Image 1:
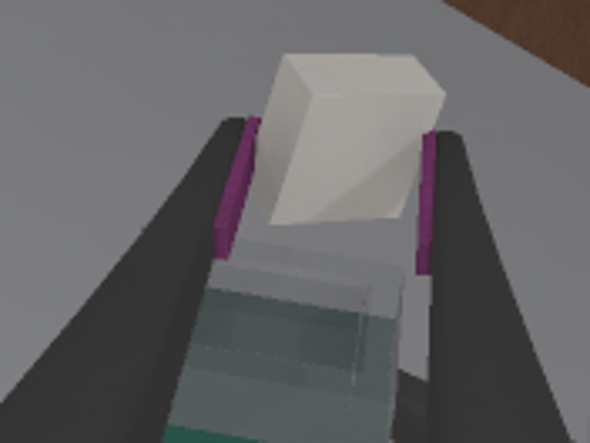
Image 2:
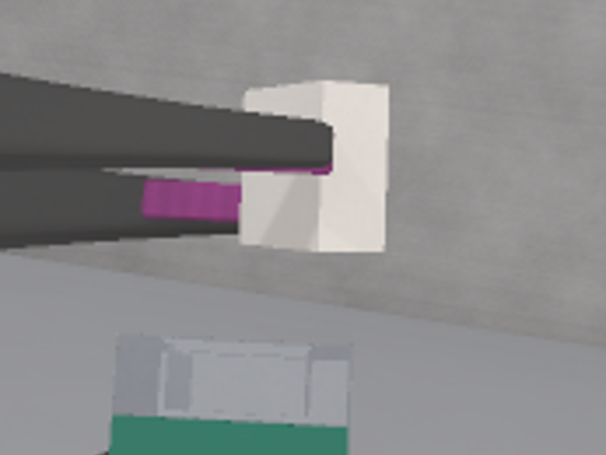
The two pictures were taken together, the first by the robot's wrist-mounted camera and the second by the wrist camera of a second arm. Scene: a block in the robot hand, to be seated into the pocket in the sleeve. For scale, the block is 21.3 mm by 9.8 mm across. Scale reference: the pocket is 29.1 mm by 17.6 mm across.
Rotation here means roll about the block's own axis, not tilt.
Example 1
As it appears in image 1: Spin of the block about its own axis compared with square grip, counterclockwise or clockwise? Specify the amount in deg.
32° counterclockwise
